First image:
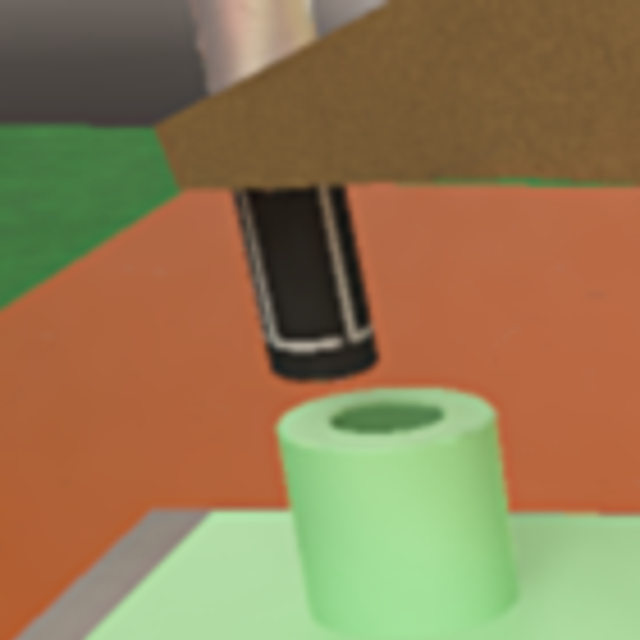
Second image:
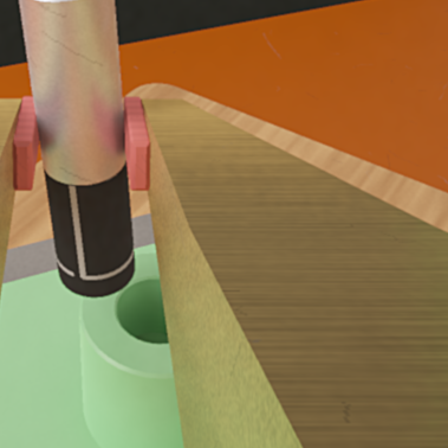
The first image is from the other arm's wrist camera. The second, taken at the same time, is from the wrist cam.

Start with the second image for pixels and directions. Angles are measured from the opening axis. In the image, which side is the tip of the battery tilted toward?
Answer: Right
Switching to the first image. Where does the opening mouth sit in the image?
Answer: [386, 416]
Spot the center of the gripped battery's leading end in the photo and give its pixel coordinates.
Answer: [325, 367]
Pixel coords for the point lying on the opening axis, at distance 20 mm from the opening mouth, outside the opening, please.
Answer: [356, 219]
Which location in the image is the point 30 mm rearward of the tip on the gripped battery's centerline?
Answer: [261, 55]
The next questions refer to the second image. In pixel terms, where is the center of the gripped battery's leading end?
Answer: [97, 269]
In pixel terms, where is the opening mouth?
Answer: [157, 308]
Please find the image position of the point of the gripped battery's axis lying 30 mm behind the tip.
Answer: [76, 83]
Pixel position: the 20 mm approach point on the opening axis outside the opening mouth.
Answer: [159, 197]
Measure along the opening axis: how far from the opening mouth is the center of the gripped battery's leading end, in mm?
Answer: 7 mm
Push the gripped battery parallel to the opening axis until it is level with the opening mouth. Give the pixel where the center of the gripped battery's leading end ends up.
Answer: [98, 307]
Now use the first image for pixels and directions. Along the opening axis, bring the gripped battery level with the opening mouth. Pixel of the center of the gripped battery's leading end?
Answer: [337, 438]
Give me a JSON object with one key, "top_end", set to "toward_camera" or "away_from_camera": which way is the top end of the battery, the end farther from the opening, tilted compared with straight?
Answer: {"top_end": "toward_camera"}
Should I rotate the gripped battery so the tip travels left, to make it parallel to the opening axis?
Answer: Yes
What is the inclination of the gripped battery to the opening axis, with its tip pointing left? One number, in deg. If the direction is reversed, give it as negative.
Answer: -2
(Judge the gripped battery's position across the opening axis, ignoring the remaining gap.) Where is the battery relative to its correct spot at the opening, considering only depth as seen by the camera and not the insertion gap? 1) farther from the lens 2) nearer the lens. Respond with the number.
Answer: 2
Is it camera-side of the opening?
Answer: Yes.
